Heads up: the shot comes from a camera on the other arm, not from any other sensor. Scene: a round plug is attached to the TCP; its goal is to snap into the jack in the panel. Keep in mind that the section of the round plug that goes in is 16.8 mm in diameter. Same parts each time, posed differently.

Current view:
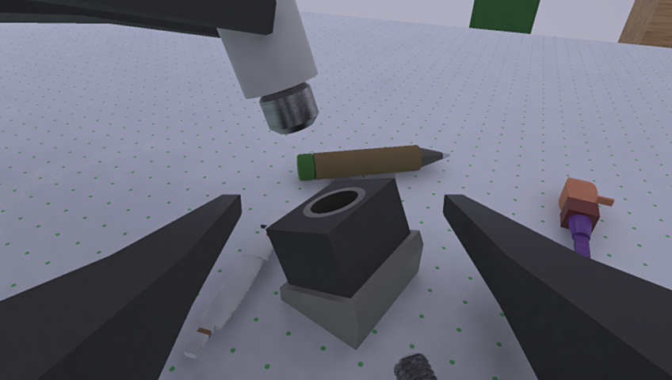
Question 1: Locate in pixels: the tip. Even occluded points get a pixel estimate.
(296, 127)
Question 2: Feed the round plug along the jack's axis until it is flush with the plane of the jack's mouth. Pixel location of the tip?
(324, 204)

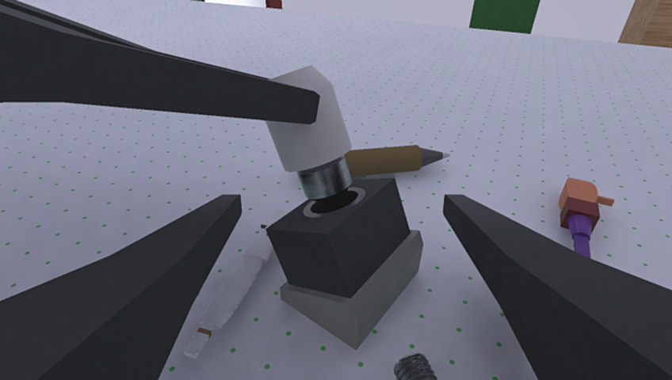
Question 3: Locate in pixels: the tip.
(331, 194)
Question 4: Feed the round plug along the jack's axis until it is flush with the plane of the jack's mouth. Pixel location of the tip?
(333, 201)

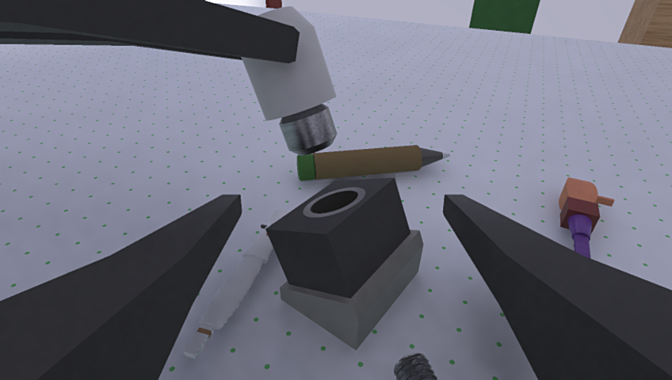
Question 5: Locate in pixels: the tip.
(315, 148)
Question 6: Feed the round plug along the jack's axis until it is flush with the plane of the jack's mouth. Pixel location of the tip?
(334, 201)

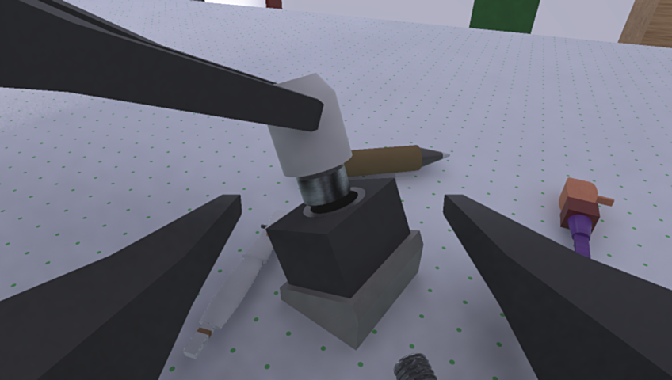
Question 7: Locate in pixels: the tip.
(329, 201)
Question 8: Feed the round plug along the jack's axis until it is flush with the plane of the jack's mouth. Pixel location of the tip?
(329, 203)

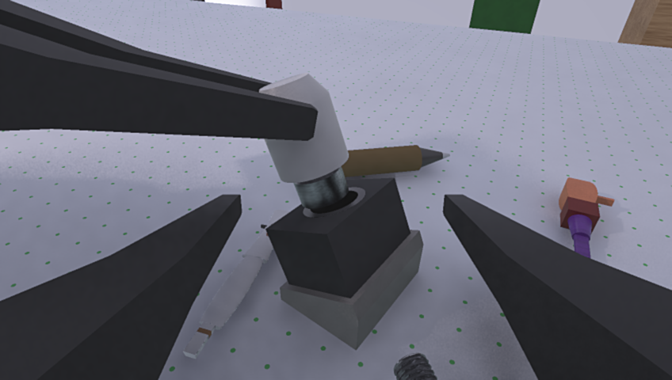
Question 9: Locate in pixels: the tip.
(327, 202)
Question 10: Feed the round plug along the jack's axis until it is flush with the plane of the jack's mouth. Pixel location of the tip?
(328, 204)
